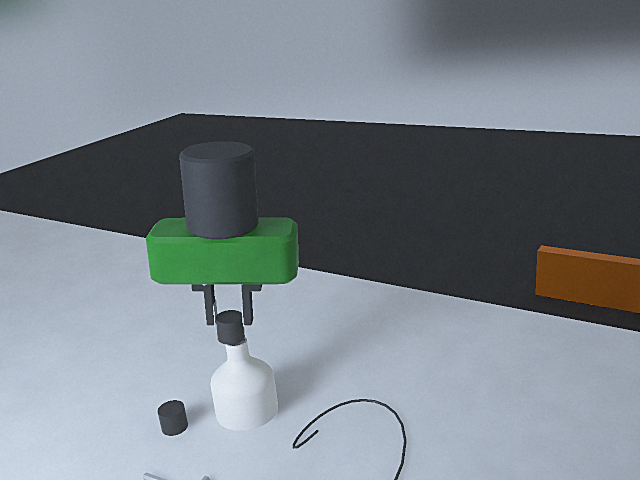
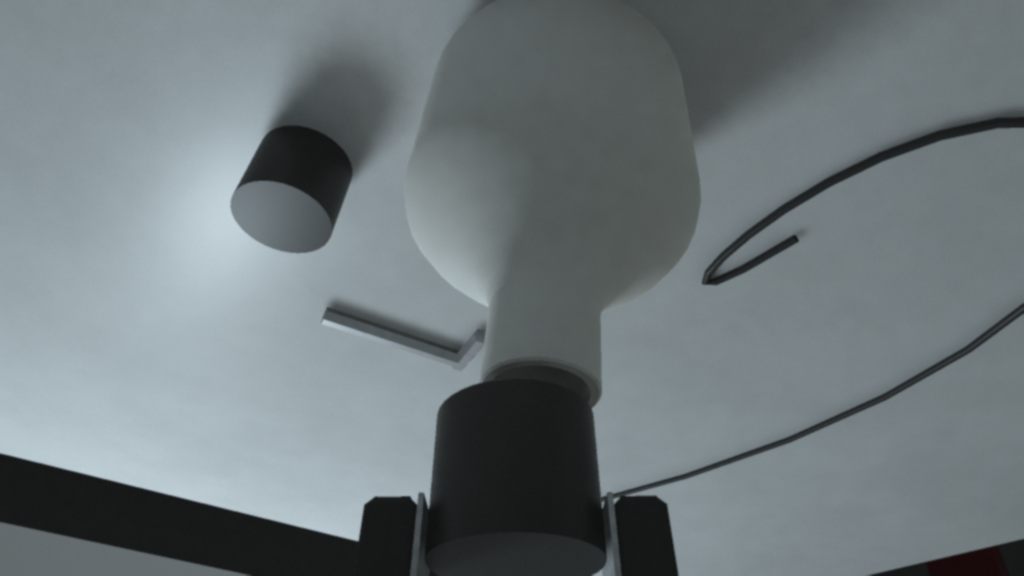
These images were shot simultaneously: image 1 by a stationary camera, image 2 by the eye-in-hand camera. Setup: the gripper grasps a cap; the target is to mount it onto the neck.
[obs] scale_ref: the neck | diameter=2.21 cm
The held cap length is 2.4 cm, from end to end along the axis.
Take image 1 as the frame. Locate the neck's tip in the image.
(236, 341)

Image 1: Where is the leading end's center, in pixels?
(231, 337)

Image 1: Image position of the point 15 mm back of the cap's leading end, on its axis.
(230, 324)

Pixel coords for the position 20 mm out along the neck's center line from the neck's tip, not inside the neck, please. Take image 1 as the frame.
(233, 323)

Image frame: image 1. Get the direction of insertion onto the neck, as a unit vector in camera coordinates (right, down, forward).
[0.09, 0.92, 0.39]

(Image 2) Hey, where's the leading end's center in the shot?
(515, 418)

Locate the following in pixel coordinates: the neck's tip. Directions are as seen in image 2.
(539, 392)

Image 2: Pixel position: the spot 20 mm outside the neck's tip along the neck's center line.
(533, 502)

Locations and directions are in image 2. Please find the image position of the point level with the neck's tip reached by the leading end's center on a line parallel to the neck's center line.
(517, 394)

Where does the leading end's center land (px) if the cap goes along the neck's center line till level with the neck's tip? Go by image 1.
(231, 341)

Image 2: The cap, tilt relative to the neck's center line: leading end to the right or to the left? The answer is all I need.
left

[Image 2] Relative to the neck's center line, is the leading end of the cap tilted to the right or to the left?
left

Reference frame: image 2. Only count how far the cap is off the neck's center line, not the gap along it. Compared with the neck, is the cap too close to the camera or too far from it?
Too far

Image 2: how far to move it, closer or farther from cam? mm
closer, 1.1 mm
